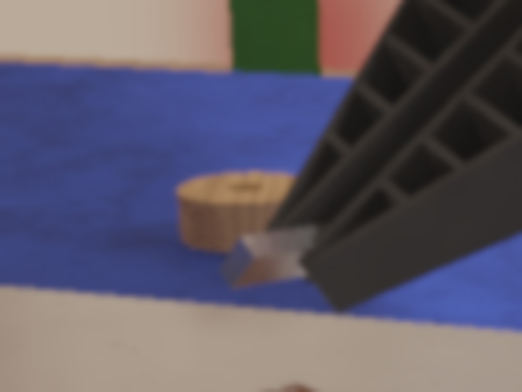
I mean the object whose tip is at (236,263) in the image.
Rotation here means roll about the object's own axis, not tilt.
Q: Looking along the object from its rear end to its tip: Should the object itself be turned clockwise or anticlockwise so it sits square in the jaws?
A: clockwise

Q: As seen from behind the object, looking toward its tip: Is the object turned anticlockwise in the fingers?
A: yes

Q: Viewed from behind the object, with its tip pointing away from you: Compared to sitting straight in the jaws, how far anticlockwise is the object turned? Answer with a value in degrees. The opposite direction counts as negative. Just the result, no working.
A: 18.3
